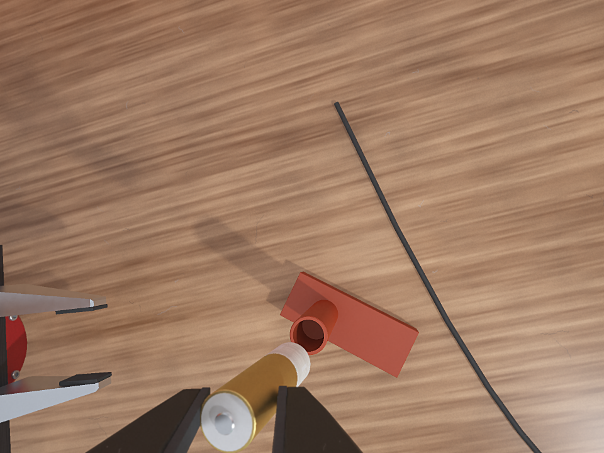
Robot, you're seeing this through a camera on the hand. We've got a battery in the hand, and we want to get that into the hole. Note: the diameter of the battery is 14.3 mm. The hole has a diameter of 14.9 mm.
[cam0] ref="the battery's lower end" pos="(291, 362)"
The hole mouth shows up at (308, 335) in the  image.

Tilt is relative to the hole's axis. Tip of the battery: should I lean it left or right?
Left.
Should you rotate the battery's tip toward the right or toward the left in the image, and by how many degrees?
Toward the left, 6°
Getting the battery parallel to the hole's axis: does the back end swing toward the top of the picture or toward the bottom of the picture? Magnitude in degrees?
0°
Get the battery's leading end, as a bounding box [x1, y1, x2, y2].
[272, 342, 310, 383]
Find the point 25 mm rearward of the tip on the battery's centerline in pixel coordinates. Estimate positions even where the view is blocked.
(265, 385)
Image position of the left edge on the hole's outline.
(292, 335)
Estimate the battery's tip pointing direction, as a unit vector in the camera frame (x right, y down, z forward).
[0.27, 0.07, 0.96]
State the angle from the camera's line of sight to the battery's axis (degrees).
23
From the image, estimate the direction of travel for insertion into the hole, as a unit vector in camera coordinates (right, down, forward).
[0.17, 0.07, 0.98]
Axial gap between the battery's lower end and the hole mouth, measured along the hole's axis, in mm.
Can't tell exactly from nearly end-on: about 33 to 53 mm. A look from the side would help.
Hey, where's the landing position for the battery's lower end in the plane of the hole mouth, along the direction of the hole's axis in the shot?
(309, 336)
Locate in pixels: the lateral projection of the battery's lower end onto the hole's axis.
(289, 361)
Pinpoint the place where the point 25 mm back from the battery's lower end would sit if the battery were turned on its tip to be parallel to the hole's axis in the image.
(274, 386)
